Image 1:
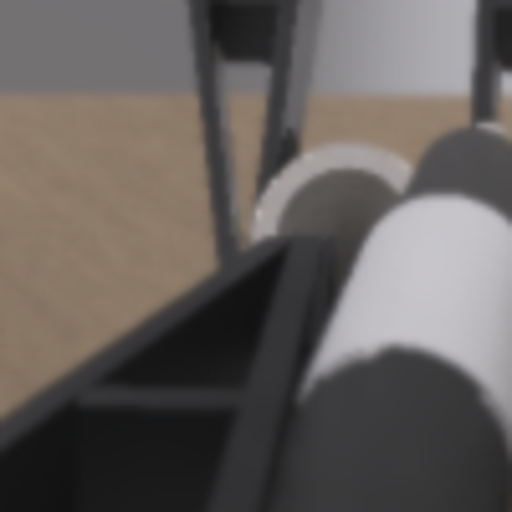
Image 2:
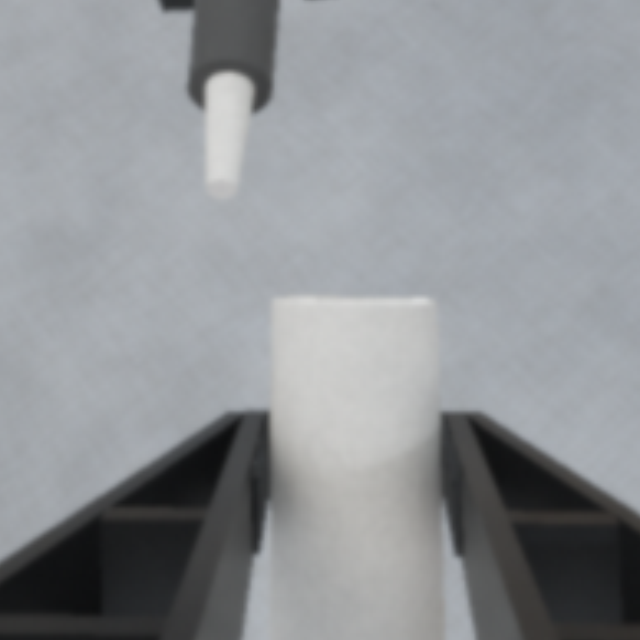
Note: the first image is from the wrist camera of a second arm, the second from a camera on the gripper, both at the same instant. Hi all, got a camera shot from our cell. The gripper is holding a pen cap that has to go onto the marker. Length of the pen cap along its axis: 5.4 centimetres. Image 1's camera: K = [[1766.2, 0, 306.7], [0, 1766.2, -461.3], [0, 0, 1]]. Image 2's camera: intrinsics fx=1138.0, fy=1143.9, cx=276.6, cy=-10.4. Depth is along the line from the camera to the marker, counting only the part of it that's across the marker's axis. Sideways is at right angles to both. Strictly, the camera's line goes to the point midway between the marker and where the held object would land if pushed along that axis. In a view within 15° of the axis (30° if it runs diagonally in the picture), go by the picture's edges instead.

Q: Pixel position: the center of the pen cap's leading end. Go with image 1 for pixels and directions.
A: [344, 239]

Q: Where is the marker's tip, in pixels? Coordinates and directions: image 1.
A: [488, 140]

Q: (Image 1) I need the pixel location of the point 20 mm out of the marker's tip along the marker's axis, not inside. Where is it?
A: [507, 68]

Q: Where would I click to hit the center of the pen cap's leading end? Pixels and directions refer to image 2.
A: [354, 298]

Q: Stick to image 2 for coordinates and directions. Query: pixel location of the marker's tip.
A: [221, 189]

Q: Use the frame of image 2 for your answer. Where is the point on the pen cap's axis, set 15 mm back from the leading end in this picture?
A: [355, 498]

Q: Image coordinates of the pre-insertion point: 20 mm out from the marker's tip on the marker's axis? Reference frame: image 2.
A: [201, 429]

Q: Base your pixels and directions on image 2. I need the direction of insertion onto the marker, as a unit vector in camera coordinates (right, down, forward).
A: [0.03, -0.68, 0.74]

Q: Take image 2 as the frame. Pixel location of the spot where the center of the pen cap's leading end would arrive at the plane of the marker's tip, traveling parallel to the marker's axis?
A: [353, 250]

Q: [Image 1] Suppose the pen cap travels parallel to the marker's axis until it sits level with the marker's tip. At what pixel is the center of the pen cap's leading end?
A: [333, 262]

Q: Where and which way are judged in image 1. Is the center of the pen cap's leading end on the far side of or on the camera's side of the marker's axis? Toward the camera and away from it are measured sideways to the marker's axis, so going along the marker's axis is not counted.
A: far side

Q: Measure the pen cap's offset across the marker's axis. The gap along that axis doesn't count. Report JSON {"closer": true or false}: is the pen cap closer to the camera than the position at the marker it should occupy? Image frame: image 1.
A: {"closer": false}

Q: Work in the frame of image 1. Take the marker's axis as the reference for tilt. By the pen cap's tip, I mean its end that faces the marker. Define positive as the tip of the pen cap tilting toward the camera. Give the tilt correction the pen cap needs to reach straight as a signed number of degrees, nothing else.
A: -31

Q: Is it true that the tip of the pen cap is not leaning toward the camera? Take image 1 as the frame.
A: No

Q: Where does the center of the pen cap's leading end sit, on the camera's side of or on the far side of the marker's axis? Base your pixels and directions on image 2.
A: far side

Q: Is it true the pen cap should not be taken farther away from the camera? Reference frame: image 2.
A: Yes
